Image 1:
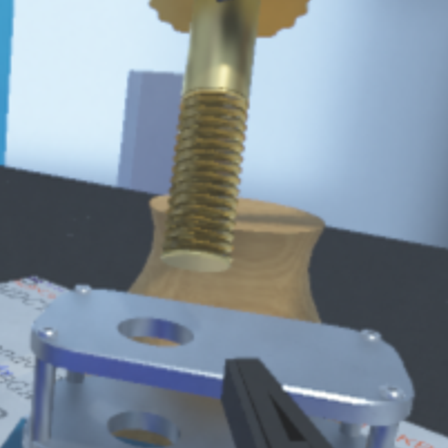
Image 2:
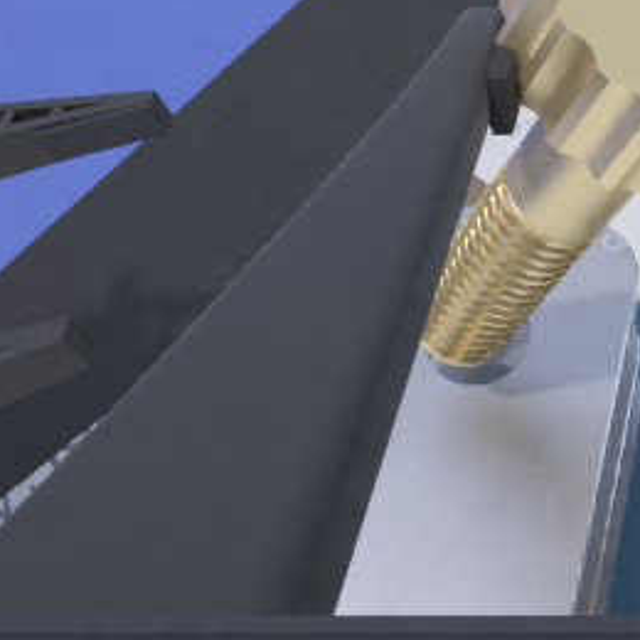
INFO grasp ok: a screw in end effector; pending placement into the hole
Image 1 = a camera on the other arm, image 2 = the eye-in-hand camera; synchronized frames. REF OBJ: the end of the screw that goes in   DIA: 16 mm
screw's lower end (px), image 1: (195,263)
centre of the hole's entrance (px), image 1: (155,331)
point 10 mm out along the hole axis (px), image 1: (160,289)
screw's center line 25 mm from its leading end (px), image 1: (208,157)
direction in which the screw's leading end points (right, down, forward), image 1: [-0.15, 0.97, -0.20]
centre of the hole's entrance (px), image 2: (479,337)
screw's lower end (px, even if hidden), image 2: (459,319)
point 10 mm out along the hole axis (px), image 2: (471,305)
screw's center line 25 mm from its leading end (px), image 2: (521,239)
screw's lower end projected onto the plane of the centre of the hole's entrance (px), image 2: (473,374)
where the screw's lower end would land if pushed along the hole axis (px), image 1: (185,335)
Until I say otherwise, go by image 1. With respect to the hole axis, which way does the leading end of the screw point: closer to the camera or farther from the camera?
closer
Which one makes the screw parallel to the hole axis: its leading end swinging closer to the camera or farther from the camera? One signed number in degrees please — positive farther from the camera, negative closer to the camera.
+28.0
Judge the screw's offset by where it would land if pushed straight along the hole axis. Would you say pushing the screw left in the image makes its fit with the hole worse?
No
